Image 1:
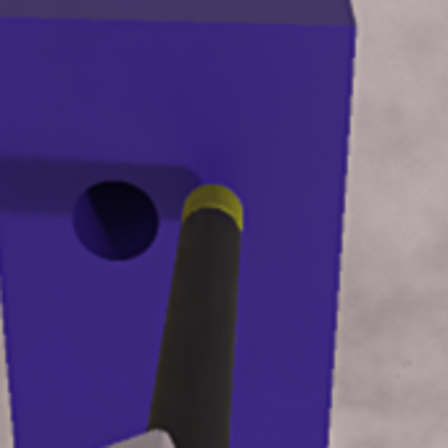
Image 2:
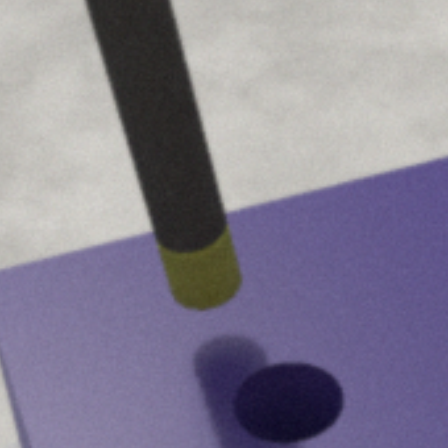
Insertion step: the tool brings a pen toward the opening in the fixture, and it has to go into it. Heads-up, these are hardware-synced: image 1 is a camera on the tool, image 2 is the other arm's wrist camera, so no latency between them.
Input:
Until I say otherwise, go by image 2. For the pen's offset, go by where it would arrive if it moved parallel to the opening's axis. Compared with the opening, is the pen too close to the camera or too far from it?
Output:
Too far

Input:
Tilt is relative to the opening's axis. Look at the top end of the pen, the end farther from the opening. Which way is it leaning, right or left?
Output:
Left

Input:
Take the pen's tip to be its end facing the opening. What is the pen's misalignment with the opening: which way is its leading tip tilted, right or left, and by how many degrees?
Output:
Right, 5 degrees

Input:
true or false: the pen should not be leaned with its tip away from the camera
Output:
true

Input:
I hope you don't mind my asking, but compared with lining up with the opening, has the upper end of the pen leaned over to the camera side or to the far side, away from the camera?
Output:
Camera side
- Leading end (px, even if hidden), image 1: [213, 211]
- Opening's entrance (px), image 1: [115, 221]
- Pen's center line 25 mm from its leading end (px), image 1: [206, 269]
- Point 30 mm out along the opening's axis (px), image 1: [103, 308]
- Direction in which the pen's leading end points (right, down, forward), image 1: [0.00, -0.53, 0.85]
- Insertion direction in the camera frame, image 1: [-0.03, -0.60, 0.80]
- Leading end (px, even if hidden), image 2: [207, 288]
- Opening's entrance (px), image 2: [288, 402]
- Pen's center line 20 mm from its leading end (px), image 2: [177, 177]
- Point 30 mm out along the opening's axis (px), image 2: [268, 226]
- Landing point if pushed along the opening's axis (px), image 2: [213, 330]
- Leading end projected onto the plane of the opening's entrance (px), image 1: [213, 191]
